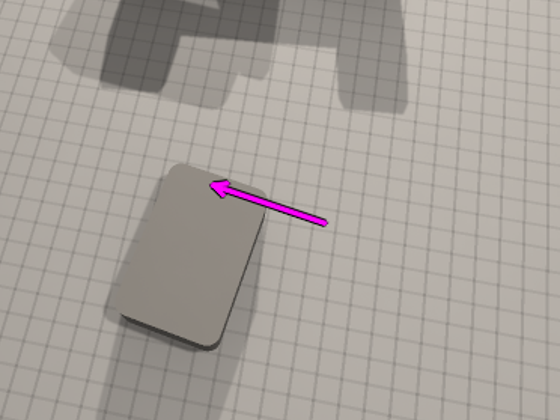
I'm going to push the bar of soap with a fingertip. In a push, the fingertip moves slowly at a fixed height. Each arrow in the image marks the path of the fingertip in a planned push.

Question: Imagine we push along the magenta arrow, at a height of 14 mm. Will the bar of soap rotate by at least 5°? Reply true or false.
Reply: true
